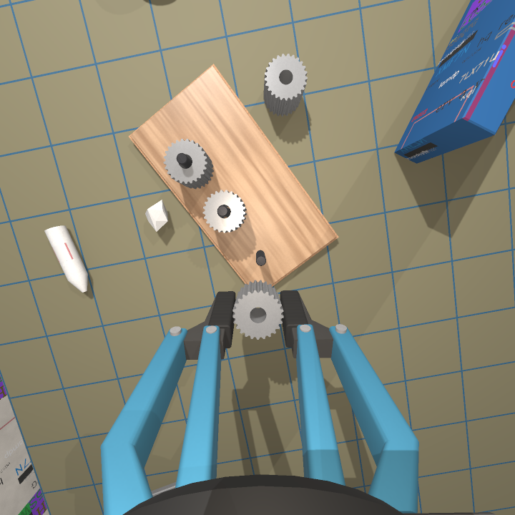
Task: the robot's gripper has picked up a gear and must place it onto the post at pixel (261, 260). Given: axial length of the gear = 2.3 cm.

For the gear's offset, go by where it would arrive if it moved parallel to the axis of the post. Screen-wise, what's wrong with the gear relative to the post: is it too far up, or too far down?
It's too far down on the screen.
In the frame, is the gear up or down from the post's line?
It's down from the line in the frame.
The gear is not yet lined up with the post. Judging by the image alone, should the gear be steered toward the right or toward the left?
Toward the right
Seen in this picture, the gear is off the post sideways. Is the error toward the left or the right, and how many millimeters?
Toward the left, 1.8 mm
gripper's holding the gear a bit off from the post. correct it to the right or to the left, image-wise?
to the right
